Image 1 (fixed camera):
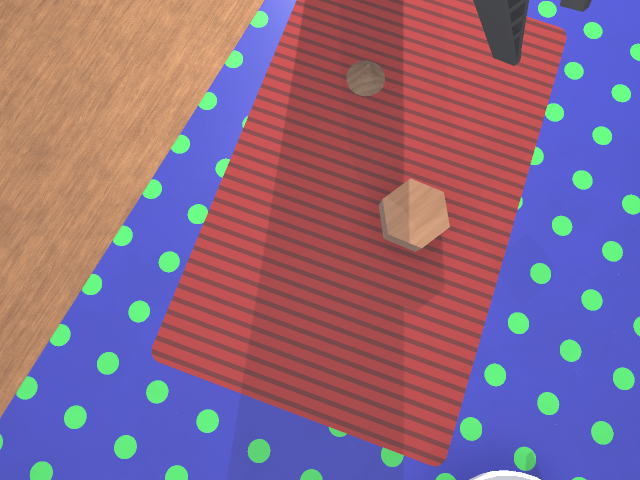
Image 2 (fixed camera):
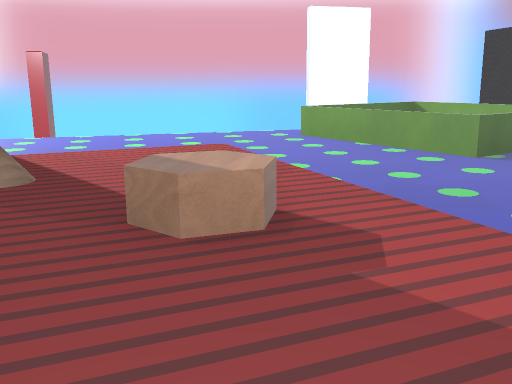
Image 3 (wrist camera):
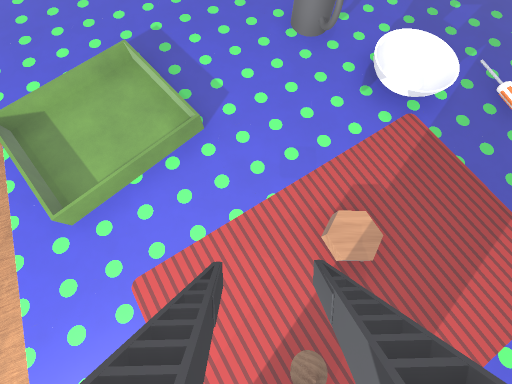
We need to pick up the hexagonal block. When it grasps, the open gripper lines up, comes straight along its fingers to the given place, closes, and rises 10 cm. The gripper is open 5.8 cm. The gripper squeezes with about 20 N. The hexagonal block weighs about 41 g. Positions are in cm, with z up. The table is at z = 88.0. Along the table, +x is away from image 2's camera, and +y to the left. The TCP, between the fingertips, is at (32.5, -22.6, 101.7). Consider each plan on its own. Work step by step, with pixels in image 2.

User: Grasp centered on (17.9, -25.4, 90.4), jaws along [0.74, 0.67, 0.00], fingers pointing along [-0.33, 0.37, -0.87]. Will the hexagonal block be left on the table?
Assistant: Open fingertips: (167, 165) and (266, 186)
Their height above the table: 2.4 cm
Way in: a finger hits the hexagonal block at (186, 162).
Answer: Yes

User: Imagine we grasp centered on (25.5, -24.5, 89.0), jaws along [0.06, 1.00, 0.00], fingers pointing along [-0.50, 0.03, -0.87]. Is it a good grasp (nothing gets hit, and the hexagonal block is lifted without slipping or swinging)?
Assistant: Open fingertips: (151, 175) and (263, 175)
Their height above the table: 1.0 cm
Way in: clear.
Between the pads: nothing. They close 0.4 cm to the side of it.
Answer: No.
